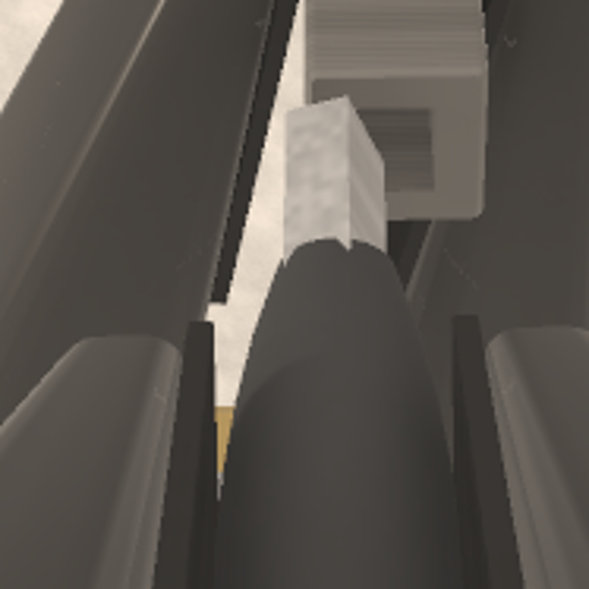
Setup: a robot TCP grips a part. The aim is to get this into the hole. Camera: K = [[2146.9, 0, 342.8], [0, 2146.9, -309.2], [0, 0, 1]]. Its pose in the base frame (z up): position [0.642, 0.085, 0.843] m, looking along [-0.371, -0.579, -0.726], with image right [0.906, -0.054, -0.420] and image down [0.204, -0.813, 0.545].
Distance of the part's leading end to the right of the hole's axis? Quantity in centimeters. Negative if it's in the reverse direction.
-0.3

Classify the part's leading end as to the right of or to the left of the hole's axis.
Left

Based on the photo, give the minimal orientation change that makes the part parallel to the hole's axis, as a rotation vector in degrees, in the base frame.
[-3, 1, 1]

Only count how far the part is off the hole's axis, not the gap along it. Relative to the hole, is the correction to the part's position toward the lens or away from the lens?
Away from the lens

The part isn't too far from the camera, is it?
No, it isn't.

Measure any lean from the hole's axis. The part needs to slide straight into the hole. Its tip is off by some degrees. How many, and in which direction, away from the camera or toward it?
3 degrees, toward the camera.

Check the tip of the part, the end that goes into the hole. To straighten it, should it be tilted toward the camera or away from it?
Away from it

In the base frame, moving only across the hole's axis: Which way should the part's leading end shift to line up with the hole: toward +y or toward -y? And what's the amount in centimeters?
-y, 0.2 cm

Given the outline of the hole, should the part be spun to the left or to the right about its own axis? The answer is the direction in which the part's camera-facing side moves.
Right

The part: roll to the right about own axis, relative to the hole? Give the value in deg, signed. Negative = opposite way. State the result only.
-20

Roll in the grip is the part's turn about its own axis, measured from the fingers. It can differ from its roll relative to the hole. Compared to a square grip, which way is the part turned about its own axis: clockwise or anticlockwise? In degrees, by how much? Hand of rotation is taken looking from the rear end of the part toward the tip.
Anticlockwise, 20°

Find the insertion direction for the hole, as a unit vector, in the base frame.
[-0.43, 0.00, -0.90]

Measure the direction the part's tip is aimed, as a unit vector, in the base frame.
[-0.42, 0.06, -0.90]

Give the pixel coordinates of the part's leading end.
[335, 134]

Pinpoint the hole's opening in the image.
[396, 150]

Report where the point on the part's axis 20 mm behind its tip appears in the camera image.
[337, 501]

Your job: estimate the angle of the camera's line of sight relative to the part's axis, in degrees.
50°

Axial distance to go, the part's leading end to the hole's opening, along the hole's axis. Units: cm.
0.1 cm

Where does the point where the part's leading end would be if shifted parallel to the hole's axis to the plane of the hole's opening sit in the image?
[335, 123]

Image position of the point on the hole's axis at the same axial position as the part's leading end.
[396, 162]
